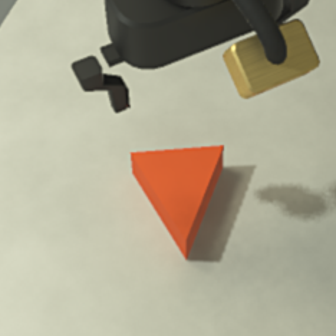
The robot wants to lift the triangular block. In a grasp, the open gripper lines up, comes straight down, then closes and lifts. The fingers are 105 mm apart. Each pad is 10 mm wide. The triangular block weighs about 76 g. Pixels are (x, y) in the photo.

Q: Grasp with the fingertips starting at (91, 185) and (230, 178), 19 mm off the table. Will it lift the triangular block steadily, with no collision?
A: Yes.
